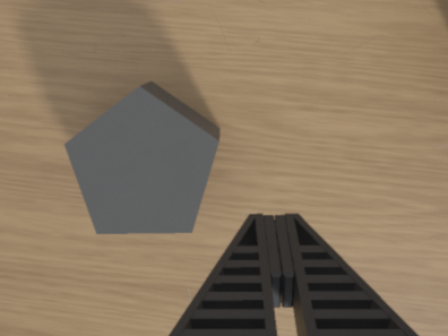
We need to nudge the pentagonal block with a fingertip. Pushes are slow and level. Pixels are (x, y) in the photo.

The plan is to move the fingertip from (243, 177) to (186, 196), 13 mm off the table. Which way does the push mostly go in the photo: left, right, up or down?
left

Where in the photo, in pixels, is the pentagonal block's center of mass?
(148, 159)

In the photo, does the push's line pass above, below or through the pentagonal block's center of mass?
Below it

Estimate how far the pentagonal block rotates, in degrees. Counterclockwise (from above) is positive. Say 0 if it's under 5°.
-29
